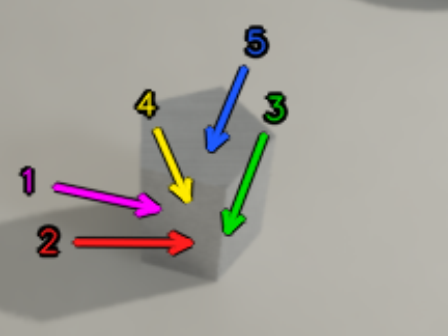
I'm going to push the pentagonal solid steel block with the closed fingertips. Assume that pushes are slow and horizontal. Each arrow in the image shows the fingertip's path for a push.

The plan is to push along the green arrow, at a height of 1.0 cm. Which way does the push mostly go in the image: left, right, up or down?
down

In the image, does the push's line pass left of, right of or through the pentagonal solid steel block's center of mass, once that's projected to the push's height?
Right of it

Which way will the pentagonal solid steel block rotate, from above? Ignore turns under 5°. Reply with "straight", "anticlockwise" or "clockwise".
clockwise
